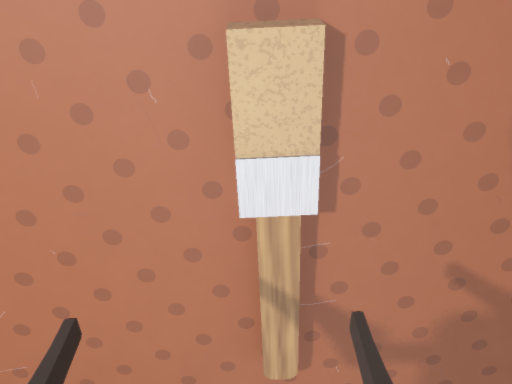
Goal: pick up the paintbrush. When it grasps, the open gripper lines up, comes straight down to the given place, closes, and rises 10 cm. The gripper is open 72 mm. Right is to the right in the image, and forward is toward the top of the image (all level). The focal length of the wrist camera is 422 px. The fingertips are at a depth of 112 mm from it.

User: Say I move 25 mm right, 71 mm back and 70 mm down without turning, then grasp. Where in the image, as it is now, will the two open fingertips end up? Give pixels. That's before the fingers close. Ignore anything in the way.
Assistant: (208, 312) and (353, 309)

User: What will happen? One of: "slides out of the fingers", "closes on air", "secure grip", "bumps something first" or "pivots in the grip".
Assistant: secure grip

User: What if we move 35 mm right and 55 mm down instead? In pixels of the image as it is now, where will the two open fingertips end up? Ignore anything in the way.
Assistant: (222, 209) and (412, 205)

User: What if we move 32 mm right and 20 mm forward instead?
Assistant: (194, 265) and (491, 258)
